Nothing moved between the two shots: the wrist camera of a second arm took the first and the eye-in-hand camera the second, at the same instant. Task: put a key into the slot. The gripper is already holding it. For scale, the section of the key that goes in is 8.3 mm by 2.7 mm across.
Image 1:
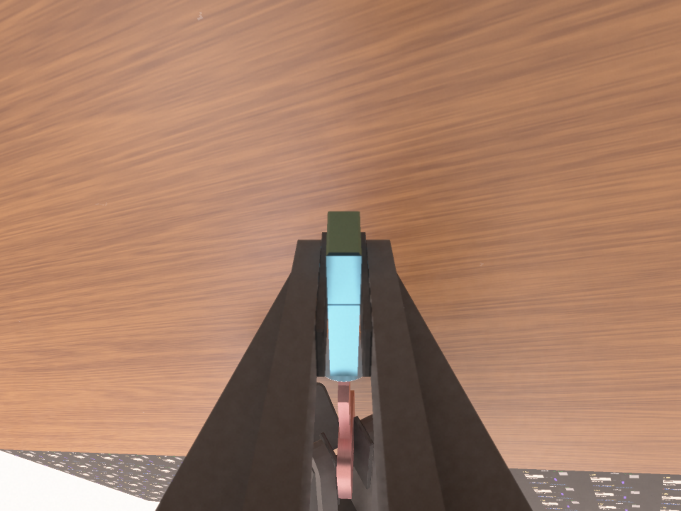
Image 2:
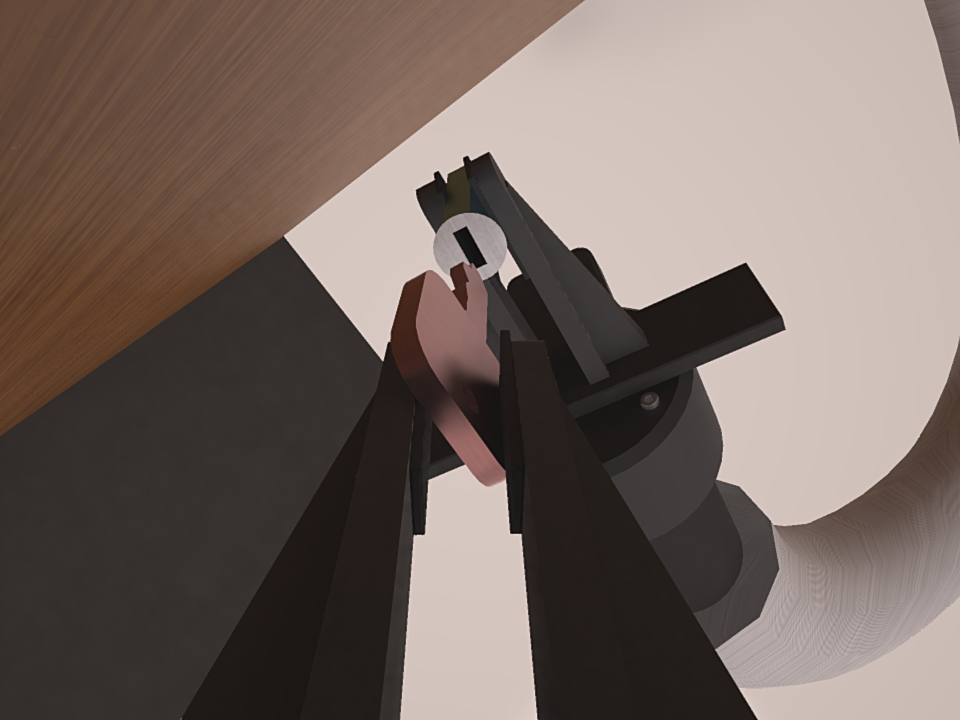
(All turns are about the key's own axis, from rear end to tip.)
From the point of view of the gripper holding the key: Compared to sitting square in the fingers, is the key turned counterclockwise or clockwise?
Counterclockwise
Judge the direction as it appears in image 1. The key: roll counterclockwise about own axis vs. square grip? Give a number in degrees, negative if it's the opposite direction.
-31
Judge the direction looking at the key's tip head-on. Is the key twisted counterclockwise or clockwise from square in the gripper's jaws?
Clockwise
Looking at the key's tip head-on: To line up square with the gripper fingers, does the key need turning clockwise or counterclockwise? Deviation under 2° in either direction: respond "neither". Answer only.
Counterclockwise
